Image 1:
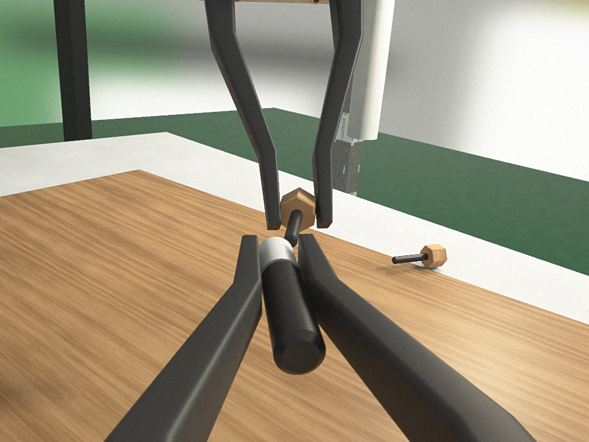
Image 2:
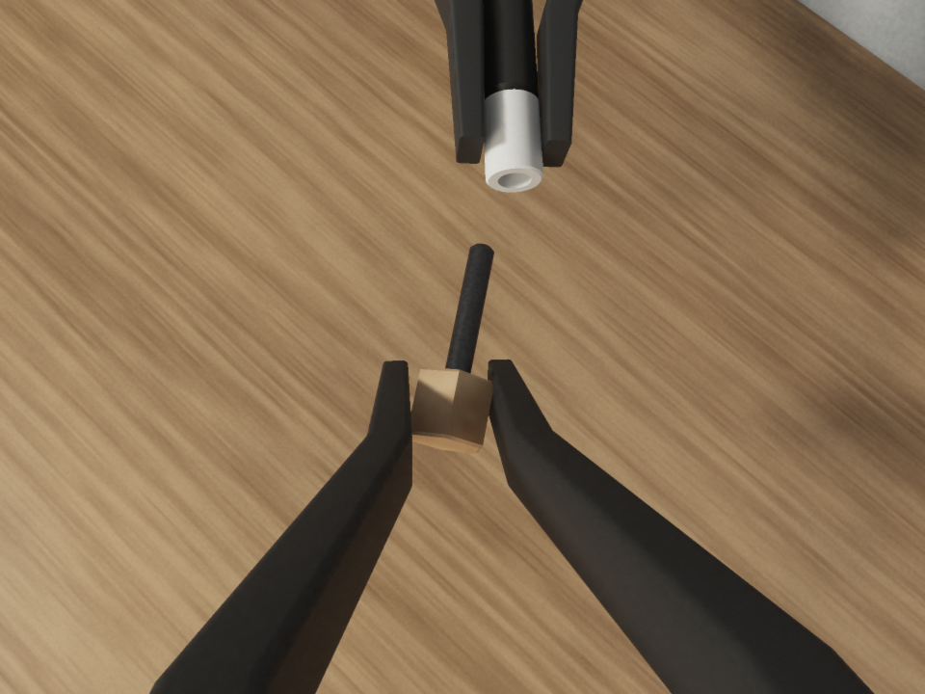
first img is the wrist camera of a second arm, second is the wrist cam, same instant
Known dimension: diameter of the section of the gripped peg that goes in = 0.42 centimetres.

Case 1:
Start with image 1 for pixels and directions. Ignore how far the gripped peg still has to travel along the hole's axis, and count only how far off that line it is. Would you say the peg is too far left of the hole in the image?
No
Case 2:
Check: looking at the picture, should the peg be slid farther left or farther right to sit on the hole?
Farther left
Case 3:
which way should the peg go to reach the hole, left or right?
left
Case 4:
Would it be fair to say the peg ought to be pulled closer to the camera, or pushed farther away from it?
pulled
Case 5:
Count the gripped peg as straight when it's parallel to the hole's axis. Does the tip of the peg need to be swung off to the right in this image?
Yes.
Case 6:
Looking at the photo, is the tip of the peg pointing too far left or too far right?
It's pointing too far left.
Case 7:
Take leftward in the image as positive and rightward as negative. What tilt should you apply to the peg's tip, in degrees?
-12.5°
